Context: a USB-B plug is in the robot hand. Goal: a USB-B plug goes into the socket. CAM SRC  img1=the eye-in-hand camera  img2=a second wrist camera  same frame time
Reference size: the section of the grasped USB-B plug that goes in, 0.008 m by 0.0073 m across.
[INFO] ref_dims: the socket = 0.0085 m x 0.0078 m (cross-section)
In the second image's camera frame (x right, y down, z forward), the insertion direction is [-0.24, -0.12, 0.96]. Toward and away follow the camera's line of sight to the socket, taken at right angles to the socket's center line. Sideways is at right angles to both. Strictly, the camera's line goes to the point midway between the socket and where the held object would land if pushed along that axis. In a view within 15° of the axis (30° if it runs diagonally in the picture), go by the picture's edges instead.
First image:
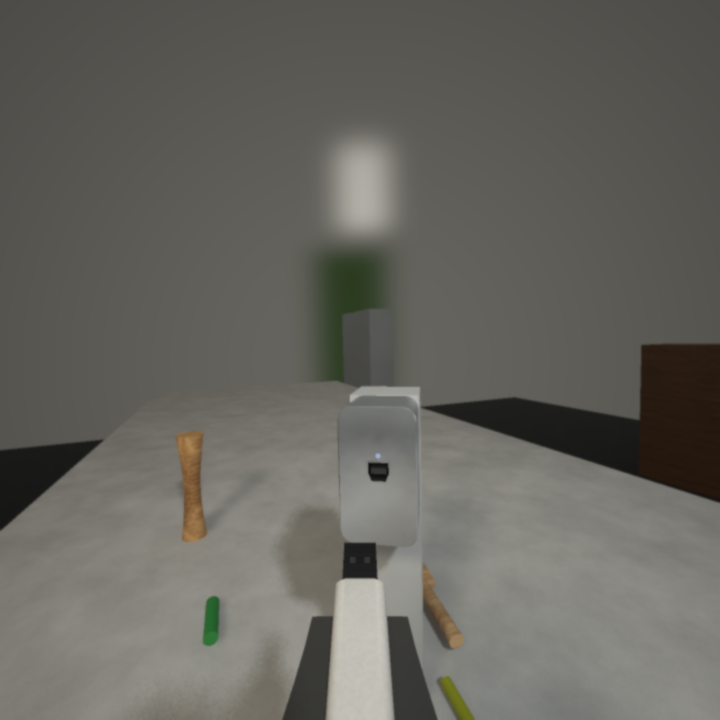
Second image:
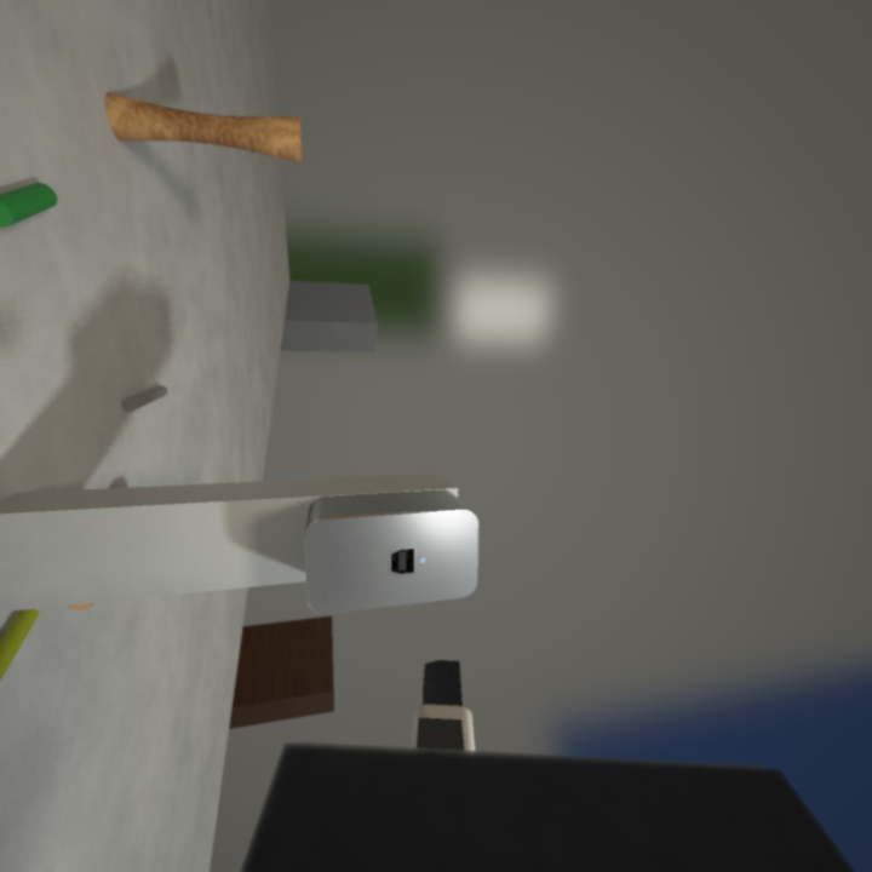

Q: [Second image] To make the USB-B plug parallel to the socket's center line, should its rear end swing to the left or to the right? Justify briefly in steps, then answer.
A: Leading end at (440, 674)
10 mm back along its center line: (441, 716)
If it were straight, that would be at (454, 707)
The difference has a component of 15.0 px to the left
At about 5.38 px/mm, that's 15.0 / 5.38 = 2.8 mm
Its rear end leans asin(2.8 / 10) = 16° that way, so its leading end points to the right
Answer: right

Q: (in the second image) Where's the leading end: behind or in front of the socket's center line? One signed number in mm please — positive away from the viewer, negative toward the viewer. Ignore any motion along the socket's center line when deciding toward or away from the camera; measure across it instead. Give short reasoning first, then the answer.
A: The second image: leading end at (440, 674), socket at (402, 561)
The first image: leading end at (359, 553), socket at (378, 472)
Let g be the gap along the axis, d the offset away from the second image's camera, and s the offset to the right in the second image
s ≈ -1.8 mm
In the second image it looks 24.5 mm out along the axis: 0.42 g + 0.91 d + 0.01 s = 24.5
In the first image it looks 20.4 mm out along the axis: 0.37 g - 0.61 d - 0.7 s = 20.4
Solving: g = 54.6 mm, d = 1.7 mm
Answer: 1.7

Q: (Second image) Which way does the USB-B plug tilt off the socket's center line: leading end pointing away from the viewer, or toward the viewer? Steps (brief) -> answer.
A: Leading end at (440, 674)
10 mm back along its center line: (441, 716)
If it were straight, that would be at (454, 707)
The difference has a component of 3.6 px away from the viewer
At about 4.53 px/mm, that's 3.6 / 4.53 = 0.8 mm
Its rear end leans asin(0.8 / 10) = 5° that way, so its leading end points toward the viewer
Answer: toward
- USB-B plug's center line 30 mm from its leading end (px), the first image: (359, 687)
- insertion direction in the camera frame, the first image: [0.18, -0.06, 0.98]
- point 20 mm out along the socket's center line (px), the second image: (414, 588)
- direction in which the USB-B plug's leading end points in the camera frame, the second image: [0.00, -0.29, 0.96]
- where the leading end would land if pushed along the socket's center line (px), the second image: (399, 569)
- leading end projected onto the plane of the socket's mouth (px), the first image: (384, 474)
